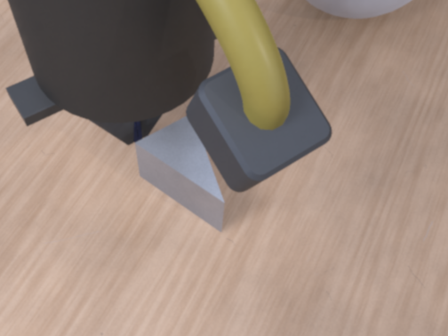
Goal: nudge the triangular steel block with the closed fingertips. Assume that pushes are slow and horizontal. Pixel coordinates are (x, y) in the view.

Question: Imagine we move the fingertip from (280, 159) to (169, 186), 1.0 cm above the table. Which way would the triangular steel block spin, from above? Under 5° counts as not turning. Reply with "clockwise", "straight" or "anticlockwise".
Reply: clockwise
